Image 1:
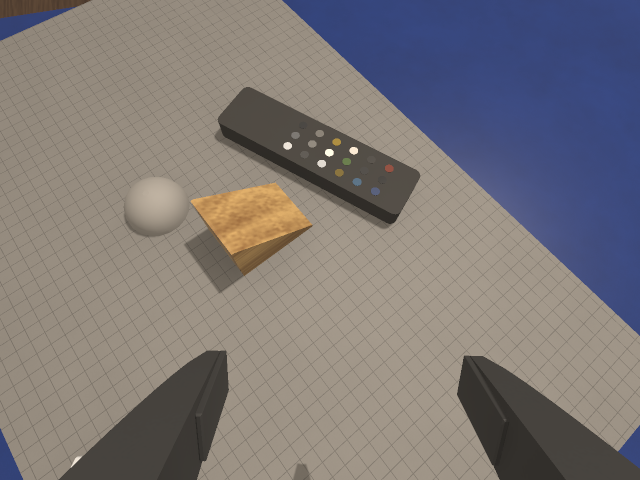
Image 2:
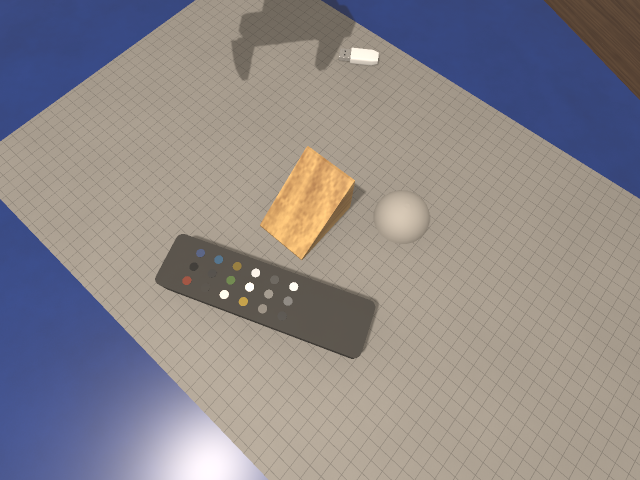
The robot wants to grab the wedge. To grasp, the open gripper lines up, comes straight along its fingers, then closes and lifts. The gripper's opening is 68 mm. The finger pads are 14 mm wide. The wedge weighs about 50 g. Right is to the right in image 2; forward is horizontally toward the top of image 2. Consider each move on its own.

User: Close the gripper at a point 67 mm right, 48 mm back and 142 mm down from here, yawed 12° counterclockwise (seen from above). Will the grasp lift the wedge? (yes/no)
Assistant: no

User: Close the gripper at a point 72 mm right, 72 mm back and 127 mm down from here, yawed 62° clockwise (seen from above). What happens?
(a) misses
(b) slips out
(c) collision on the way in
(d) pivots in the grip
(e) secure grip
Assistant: c
